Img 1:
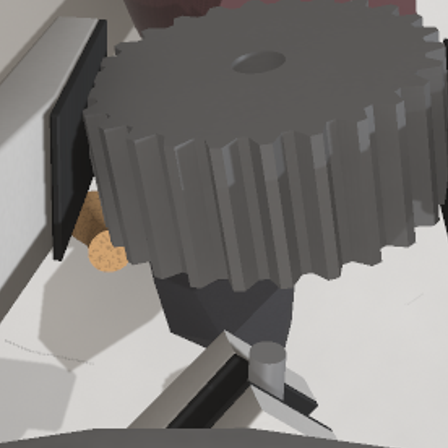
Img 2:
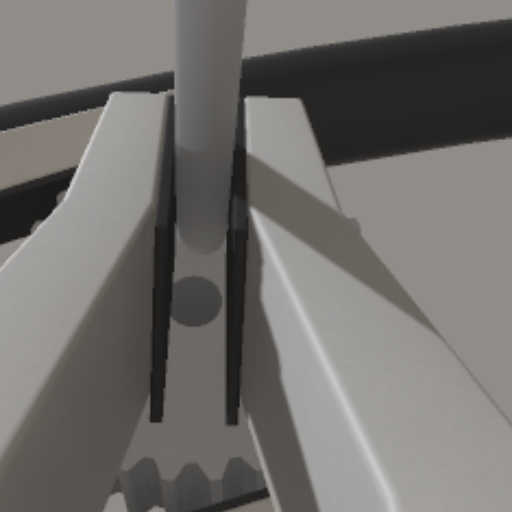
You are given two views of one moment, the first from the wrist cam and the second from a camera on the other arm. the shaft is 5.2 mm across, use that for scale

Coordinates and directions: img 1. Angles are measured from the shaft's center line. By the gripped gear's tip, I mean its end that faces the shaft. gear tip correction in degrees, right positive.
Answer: -10
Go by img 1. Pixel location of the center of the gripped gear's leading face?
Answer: (277, 191)
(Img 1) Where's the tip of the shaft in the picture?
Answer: (268, 352)
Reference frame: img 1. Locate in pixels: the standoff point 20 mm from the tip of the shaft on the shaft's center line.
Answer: (276, 230)
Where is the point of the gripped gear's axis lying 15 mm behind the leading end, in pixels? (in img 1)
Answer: (261, 86)
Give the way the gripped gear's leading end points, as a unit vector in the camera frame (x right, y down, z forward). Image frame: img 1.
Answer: [0.15, 0.88, 0.45]
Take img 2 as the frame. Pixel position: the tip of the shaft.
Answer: (201, 231)
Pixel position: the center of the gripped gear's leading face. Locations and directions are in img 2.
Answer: (193, 301)
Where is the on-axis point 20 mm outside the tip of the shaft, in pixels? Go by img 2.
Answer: (199, 284)
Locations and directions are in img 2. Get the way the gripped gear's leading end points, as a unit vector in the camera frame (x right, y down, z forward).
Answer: [-0.05, -0.45, -0.89]
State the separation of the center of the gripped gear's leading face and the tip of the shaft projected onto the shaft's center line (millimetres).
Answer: 26.2 mm
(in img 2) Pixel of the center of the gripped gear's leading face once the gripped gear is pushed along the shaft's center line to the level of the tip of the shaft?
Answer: (195, 235)
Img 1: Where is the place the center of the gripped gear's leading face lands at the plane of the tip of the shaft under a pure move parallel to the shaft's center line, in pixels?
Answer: (266, 355)
